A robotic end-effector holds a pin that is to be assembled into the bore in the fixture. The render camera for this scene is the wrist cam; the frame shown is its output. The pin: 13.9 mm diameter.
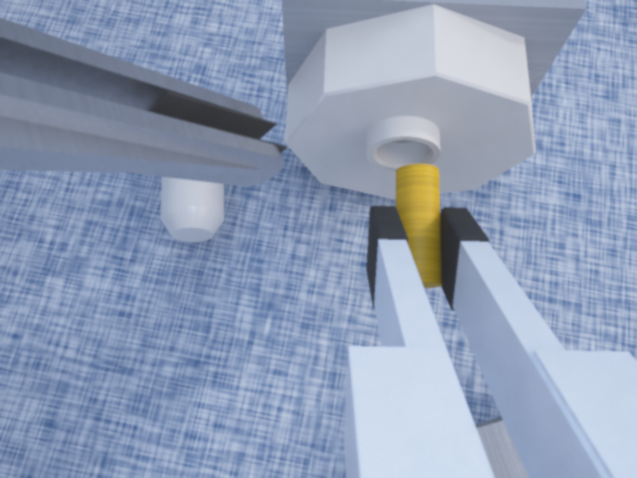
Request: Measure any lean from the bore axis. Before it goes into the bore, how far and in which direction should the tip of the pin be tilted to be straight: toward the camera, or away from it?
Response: 7° away from the camera

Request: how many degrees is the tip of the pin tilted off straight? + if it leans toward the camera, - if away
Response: +7°

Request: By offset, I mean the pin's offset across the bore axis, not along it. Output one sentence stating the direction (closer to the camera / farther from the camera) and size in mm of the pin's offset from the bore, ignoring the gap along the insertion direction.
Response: The pin is 3.6 mm farther from the camera.

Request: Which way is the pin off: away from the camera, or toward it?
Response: away

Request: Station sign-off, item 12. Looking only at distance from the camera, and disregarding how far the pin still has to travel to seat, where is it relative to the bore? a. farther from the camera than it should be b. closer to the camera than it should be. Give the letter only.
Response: a

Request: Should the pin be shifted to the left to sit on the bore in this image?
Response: Yes

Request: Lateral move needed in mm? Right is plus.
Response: -4.5 mm
